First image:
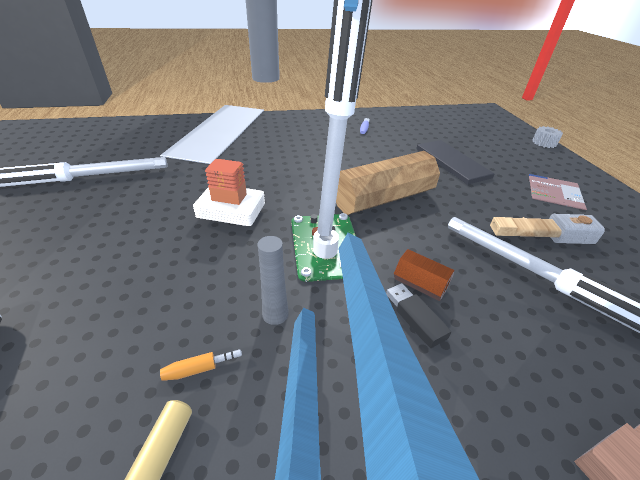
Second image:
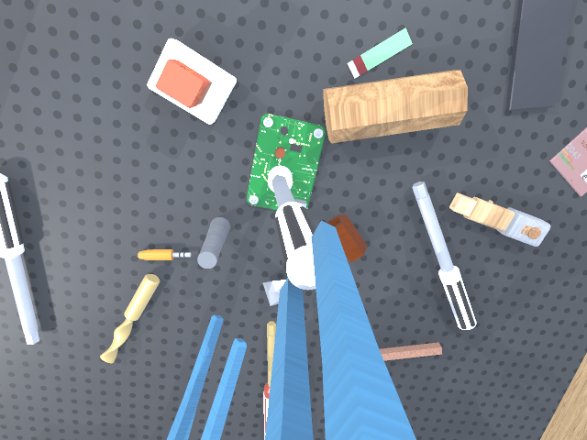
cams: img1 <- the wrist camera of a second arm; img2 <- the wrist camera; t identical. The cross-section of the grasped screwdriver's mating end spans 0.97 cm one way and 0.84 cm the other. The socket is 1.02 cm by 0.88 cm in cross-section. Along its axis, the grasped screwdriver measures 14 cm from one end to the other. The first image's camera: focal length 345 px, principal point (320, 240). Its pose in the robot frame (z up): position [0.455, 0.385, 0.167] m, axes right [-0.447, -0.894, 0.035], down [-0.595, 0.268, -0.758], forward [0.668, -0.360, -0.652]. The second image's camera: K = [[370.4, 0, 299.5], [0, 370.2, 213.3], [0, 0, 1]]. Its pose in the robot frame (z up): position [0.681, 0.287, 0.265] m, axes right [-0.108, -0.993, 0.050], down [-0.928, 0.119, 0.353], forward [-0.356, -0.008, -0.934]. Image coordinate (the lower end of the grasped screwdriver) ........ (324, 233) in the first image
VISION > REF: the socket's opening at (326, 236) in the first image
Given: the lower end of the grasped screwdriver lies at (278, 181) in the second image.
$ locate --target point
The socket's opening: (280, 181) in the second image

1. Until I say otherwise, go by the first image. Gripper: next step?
Tilt the grasped screwdriver's tail end 3.2 degrees left and 4.7 degrees towards the camera, pivoting on its tip. Turn it 3.5 degrees counterclockwise, as seen from its tail end. Shift the grasped screwdriver 1.5 mm right and 0.6 mm towards the camera. Then guide it straight in.
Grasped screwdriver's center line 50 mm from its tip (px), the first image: (332, 164)
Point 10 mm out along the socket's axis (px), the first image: (326, 224)
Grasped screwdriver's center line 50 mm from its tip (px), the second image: (285, 200)
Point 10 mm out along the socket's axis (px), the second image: (280, 186)
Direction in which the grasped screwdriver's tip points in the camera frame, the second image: [-0.13, -0.30, 0.94]
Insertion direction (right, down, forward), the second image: [-0.05, -0.35, 0.93]
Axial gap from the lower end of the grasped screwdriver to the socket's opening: 2.3 mm
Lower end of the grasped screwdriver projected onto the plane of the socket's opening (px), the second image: (278, 180)
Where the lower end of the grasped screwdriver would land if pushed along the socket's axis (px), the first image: (324, 235)
